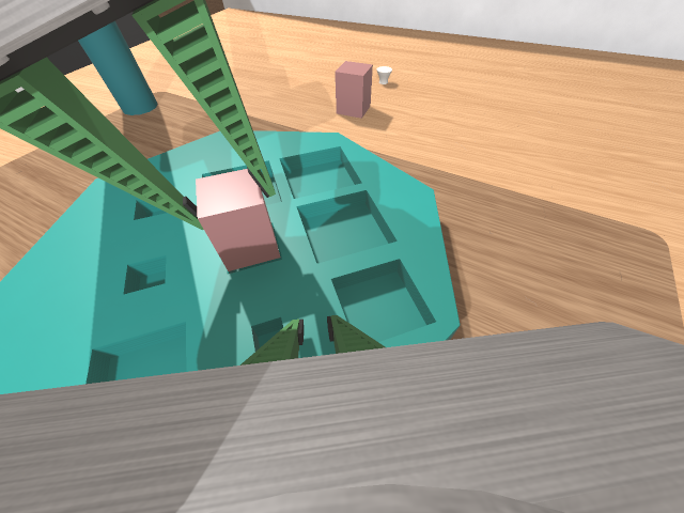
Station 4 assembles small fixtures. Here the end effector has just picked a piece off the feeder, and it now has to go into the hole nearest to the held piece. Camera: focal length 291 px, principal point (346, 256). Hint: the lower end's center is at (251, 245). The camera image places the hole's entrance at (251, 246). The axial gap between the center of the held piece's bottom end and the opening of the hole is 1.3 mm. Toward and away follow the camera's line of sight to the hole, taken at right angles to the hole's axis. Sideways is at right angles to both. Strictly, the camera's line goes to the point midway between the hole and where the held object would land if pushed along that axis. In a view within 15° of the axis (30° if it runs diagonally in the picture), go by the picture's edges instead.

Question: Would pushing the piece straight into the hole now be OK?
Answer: Yes. It's lined up and straight, so guide it straight in.
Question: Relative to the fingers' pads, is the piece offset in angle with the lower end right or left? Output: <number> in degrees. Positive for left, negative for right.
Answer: +16.7
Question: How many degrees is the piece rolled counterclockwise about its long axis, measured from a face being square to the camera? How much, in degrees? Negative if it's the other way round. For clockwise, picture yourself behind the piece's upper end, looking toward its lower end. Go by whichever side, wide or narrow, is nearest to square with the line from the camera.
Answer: -8.1
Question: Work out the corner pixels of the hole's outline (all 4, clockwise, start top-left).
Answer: (223, 235), (271, 223), (281, 258), (228, 272)
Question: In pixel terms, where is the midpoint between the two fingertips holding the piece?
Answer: (238, 208)
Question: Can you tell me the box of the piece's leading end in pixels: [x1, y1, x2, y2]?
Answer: [223, 222, 280, 271]
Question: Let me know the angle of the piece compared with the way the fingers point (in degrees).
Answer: 16.7
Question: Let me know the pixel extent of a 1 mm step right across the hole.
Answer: 1.5
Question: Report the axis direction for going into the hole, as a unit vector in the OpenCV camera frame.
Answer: [0.01, 0.61, 0.79]
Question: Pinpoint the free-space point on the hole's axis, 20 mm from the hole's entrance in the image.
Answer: (243, 226)
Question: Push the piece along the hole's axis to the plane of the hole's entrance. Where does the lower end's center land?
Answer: (251, 246)
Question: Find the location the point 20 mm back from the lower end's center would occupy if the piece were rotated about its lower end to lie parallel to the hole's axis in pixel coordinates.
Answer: (242, 225)
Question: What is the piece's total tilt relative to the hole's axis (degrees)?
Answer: 0.0
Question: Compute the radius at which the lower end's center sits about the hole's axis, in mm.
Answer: 0.0
